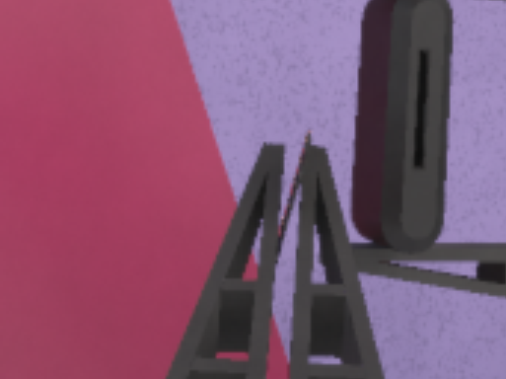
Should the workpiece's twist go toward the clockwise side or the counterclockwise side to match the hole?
counterclockwise

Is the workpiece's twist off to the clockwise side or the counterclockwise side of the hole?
clockwise

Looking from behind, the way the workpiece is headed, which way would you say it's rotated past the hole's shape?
Clockwise.

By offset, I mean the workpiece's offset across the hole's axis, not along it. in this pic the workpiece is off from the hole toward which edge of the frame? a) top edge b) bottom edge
b

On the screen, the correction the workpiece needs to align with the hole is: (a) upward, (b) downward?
(a) upward

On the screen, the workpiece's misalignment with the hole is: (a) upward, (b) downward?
(b) downward

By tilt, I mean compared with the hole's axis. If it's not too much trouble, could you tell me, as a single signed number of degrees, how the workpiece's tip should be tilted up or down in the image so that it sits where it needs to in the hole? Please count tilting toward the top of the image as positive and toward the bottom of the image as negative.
-3.1°

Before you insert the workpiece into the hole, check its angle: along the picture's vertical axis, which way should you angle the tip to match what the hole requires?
Down

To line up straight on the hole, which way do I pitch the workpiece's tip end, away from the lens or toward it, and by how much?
Toward the lens, 16.4°

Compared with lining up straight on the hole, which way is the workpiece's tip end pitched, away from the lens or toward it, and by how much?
Away from the lens, 16.4°

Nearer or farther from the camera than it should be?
nearer

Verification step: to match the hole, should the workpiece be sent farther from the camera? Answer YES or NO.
YES

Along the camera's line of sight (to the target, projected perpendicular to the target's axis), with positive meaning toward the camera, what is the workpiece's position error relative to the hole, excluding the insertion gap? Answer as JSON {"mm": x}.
{"mm": 18.3}

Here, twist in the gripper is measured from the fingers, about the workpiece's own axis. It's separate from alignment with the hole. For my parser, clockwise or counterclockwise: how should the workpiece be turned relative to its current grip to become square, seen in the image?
counterclockwise

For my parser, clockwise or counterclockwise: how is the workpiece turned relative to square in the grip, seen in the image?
clockwise

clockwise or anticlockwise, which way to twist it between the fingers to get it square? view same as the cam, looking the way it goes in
anticlockwise
